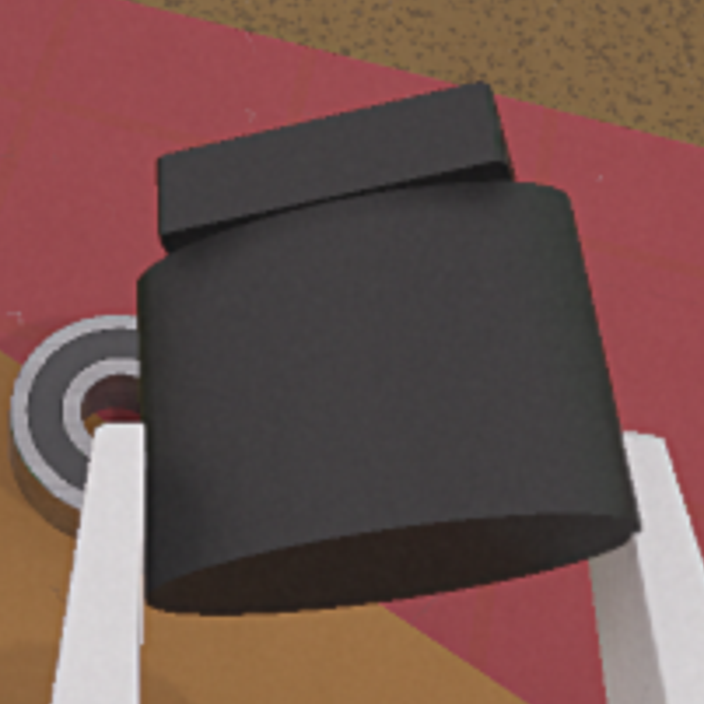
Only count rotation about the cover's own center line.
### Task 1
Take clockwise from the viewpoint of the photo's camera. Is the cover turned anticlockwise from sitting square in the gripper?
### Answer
yes
